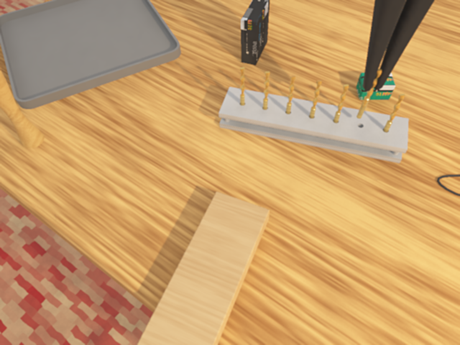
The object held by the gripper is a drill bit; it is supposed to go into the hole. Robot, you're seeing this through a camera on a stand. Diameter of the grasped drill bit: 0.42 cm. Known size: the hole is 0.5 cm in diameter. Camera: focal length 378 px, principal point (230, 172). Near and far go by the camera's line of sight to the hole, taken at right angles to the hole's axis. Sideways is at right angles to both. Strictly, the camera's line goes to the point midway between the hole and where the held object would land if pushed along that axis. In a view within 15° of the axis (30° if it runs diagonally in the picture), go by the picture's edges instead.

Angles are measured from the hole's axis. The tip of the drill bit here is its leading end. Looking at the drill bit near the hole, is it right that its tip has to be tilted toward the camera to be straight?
Yes

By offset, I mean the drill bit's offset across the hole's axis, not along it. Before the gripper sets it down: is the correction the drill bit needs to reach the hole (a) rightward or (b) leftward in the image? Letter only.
a

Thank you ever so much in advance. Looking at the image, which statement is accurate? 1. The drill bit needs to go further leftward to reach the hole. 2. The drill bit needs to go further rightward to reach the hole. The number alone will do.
2

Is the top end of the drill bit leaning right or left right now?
Right

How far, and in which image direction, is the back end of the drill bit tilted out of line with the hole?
3° to the right

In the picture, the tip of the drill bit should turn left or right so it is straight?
right

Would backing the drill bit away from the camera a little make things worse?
Yes
